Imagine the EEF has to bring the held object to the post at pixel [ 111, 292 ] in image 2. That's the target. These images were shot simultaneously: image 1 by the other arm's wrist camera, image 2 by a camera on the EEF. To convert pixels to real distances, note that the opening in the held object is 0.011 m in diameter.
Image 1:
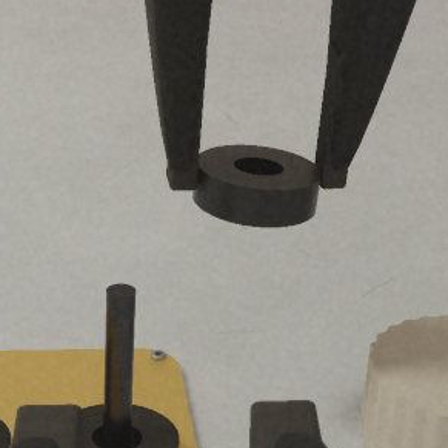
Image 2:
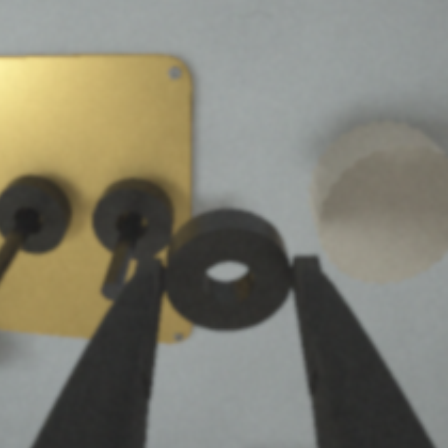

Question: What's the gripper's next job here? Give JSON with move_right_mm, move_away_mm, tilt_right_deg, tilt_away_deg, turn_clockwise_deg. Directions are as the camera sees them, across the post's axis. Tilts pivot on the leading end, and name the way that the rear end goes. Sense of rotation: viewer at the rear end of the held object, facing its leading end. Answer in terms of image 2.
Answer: {"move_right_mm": -26.5, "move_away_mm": 24.2, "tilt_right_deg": -3, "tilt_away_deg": 1, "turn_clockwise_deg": 0}
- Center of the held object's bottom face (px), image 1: (254, 203)
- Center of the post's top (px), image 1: (121, 290)
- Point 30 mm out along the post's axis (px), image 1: (125, 153)
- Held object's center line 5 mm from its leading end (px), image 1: (256, 182)
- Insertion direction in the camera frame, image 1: [-0.05, 0.93, 0.38]
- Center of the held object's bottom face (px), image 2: (226, 260)
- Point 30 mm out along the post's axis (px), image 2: (87, 373)
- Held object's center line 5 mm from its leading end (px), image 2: (227, 273)
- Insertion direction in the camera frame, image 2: [-0.02, -0.40, 0.91]
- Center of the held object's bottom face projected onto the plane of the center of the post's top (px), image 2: (226, 234)
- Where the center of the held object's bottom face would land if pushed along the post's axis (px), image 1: (250, 249)
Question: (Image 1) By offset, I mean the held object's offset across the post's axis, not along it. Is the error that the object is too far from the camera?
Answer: Yes
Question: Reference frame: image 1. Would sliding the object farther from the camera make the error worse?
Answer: Yes
